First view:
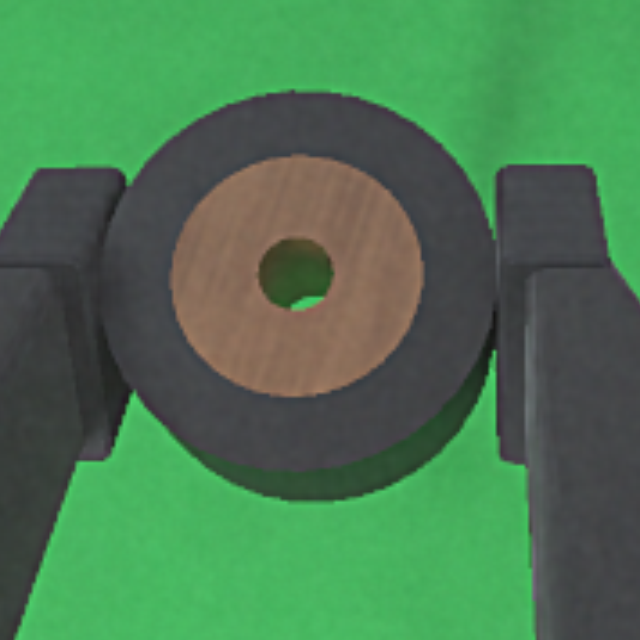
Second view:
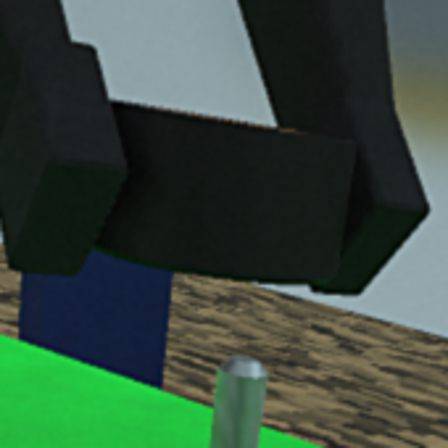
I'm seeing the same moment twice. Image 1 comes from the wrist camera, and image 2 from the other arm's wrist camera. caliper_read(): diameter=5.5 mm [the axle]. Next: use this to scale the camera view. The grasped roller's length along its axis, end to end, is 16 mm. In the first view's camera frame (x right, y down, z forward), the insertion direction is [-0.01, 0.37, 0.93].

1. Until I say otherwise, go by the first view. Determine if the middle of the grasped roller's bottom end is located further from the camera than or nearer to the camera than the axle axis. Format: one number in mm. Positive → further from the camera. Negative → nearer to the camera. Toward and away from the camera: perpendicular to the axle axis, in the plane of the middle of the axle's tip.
-15.6
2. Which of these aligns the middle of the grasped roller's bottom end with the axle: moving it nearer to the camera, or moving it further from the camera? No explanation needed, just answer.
further
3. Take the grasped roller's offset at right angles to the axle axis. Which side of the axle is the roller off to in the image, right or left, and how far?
Left, 7.3 mm
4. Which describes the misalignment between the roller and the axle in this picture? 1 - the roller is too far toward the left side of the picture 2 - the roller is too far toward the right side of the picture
1
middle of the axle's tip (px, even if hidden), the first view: x=360, y=176
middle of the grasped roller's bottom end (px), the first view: x=316, y=328
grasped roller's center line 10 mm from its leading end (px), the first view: x=303, y=295
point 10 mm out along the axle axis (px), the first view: x=352, y=135
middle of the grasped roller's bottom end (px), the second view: x=210, y=259
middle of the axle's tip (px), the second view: x=244, y=359
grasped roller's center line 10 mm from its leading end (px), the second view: x=220, y=172
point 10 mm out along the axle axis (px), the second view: x=256, y=266
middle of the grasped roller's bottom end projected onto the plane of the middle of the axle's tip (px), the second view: x=203, y=323
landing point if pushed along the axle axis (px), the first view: x=324, y=351
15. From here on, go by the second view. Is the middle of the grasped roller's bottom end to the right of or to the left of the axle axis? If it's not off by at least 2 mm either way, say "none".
left
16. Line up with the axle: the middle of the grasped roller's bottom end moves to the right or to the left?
right
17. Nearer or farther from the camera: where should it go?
nearer
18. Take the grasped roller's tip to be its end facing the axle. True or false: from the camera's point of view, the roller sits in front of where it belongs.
False
